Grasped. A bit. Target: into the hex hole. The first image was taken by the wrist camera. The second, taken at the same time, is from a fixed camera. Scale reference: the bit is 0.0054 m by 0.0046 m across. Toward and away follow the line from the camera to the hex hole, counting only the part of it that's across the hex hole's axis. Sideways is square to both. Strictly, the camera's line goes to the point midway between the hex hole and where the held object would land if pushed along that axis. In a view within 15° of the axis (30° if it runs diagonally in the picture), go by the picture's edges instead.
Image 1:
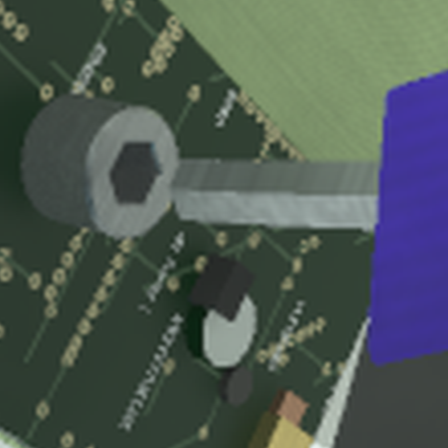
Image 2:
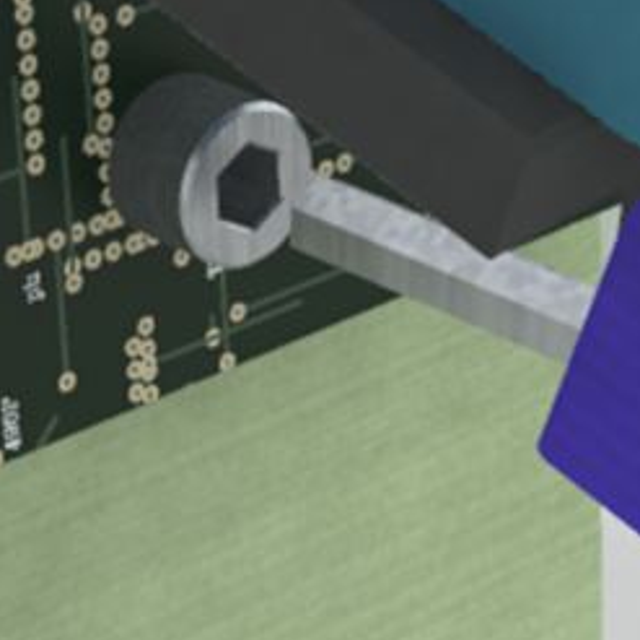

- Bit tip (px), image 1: (190, 189)
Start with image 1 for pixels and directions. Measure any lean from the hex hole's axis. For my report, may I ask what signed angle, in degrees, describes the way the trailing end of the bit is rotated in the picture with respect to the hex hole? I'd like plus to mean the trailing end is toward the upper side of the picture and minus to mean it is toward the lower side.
+8°
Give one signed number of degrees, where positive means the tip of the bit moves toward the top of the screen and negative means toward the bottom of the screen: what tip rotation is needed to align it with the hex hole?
8
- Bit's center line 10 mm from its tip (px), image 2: (440, 266)
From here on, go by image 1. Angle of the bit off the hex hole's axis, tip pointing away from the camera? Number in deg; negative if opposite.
6
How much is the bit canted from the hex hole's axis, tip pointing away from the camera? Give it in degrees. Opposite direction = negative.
6
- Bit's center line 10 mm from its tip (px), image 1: (289, 193)
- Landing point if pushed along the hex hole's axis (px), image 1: (135, 175)
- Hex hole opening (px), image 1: (136, 174)
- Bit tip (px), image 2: (311, 211)
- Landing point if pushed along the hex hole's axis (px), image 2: (250, 185)
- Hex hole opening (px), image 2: (251, 187)
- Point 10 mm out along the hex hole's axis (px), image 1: (234, 197)
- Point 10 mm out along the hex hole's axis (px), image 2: (359, 234)
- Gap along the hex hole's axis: 5.7 mm
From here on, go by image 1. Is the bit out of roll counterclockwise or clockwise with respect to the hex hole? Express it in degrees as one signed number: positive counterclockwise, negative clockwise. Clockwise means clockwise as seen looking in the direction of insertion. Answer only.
0
